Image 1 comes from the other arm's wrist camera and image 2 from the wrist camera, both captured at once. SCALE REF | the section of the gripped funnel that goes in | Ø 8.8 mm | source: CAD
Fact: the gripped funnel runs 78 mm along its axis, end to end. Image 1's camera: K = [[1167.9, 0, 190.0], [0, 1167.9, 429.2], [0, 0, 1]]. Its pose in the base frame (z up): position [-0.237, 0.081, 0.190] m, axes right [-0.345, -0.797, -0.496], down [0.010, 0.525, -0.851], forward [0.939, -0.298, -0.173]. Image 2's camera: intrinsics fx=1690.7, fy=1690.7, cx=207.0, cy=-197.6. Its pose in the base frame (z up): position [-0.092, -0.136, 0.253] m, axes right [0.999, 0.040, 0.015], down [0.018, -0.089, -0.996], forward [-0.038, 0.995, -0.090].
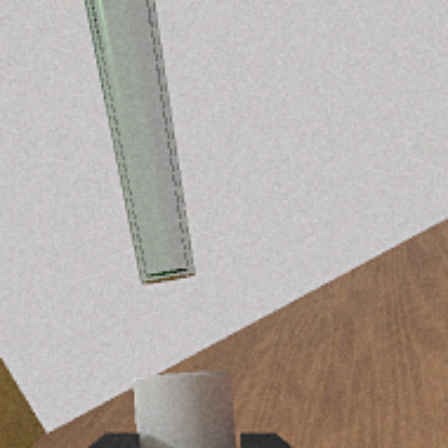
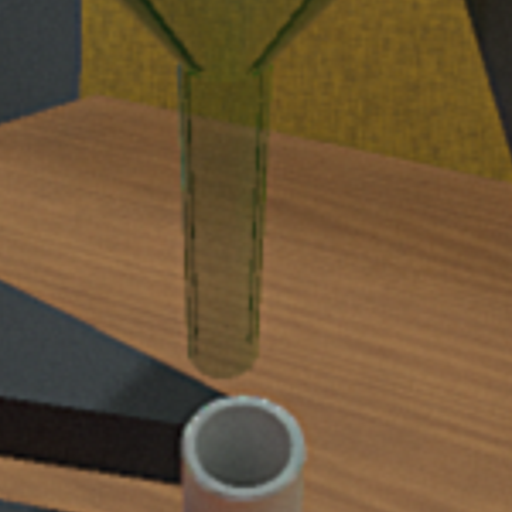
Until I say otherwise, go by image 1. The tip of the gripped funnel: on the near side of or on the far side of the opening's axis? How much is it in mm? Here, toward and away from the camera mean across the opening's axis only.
near side, 3 mm

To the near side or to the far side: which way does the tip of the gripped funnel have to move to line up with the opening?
far side

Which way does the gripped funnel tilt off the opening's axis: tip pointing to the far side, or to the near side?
far side

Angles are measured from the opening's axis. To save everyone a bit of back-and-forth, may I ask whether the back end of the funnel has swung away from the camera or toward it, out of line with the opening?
Toward

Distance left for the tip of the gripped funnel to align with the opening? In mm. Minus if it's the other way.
-1

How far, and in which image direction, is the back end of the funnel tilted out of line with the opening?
5.8° to the left

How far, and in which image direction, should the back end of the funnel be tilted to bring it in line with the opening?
5.8° to the right

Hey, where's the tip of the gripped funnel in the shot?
[168, 279]

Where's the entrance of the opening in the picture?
[181, 374]

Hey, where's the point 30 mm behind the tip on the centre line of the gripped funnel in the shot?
[127, 44]

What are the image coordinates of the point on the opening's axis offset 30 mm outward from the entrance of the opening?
[165, 143]

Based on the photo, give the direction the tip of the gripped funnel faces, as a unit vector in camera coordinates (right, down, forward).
[0.17, 0.98, 0.05]

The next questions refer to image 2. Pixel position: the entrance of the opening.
[243, 445]

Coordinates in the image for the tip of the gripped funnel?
[222, 352]

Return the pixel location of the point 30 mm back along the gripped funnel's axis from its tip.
[224, 110]

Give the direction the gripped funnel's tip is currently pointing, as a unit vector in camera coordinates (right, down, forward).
[0.00, 0.89, 0.45]

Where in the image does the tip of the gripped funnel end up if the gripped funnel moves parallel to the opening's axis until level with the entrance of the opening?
[222, 430]

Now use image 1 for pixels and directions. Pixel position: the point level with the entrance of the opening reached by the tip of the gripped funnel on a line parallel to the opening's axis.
[175, 374]

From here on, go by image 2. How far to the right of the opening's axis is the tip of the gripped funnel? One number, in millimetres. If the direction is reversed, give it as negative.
-2

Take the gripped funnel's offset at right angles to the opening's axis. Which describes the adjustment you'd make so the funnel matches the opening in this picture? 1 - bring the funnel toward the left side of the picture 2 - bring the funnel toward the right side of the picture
2
